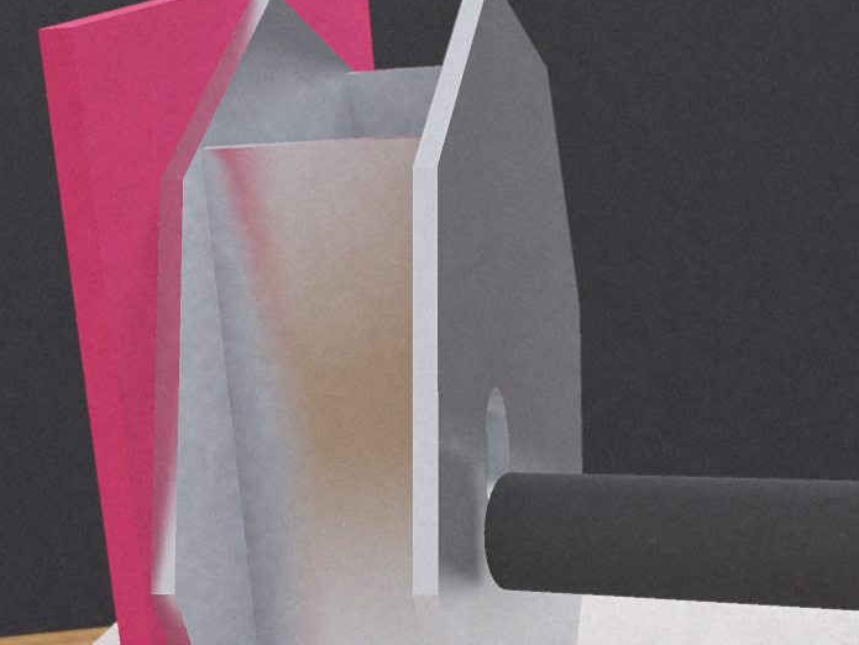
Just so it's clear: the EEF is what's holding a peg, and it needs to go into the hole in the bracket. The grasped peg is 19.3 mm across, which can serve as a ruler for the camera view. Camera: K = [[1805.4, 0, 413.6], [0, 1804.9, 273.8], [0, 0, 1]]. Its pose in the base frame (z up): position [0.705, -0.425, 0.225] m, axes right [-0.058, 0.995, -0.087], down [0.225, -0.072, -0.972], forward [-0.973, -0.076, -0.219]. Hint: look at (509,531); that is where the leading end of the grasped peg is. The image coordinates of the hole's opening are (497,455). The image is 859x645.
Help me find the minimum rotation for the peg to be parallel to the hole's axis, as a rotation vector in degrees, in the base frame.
[-3, 0, 15]
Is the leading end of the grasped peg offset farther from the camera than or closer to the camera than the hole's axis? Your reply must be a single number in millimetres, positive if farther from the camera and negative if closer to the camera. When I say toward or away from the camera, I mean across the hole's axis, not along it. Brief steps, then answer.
Leading end at (509,531), hole at (497,455)
Gap along the axis ≈ 2.8 mm
Pushed straight in, it lands at (492,531)
Its miss has a component of 5.6 px closer to the camera
Scale that way ≈ 1.1 px/mm
Offset = 5.6 / 1.1 = 5.1 mm
=> -5.1
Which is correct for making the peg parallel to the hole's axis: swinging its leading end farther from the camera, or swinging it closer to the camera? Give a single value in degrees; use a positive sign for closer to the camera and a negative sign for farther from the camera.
15
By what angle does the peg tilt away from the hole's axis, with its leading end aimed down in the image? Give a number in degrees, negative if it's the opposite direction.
-2
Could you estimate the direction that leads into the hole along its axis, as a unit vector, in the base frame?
[-0.15, -0.99, 0.00]
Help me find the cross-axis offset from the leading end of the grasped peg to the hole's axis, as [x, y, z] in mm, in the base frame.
[-9.0, 1.4, 10.0]
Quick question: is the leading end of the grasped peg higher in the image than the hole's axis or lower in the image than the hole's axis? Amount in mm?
12.5 mm lower
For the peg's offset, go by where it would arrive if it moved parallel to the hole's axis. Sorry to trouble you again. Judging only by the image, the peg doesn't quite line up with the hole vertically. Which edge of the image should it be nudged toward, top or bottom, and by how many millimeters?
Top, 12.5 mm
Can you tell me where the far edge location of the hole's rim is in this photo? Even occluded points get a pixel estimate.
(509,457)
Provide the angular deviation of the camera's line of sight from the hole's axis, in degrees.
80
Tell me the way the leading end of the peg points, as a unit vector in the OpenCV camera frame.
[-0.88, 0.03, 0.47]
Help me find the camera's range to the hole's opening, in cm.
30.7 cm
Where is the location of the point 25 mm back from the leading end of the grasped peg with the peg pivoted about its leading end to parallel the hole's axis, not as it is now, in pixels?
(661,530)
